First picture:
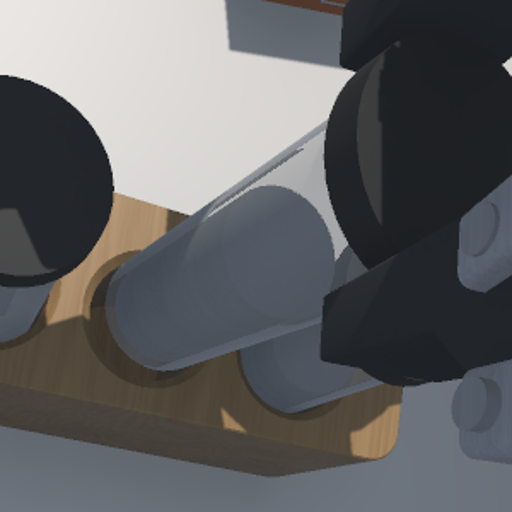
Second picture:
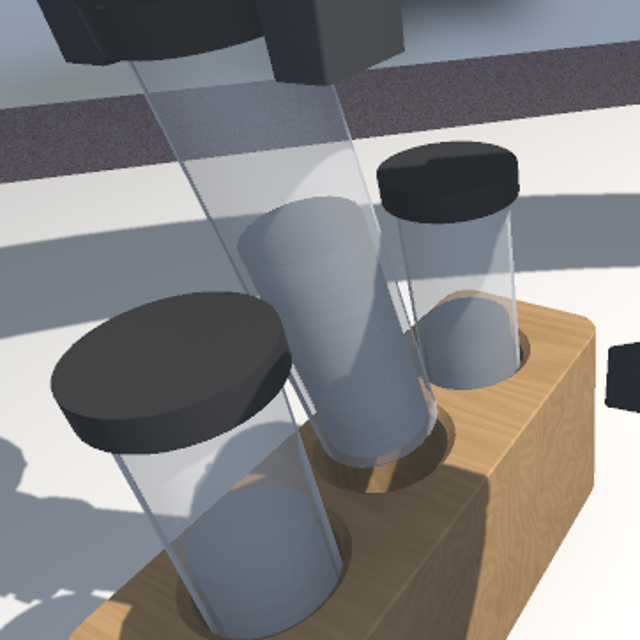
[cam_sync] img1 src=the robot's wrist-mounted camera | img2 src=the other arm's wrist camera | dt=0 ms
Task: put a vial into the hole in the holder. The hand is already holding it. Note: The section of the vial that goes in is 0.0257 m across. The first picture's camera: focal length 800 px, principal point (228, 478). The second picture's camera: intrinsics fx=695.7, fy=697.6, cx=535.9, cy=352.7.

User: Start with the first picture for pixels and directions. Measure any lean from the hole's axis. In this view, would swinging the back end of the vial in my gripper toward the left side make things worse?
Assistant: No

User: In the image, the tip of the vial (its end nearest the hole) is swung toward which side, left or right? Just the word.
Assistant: left

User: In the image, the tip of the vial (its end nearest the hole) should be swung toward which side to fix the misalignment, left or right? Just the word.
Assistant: right

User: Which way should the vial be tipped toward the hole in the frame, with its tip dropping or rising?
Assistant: dropping

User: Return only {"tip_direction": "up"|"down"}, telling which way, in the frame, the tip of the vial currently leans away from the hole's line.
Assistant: {"tip_direction": "up"}

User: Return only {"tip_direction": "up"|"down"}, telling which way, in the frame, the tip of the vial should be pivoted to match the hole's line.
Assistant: {"tip_direction": "down"}
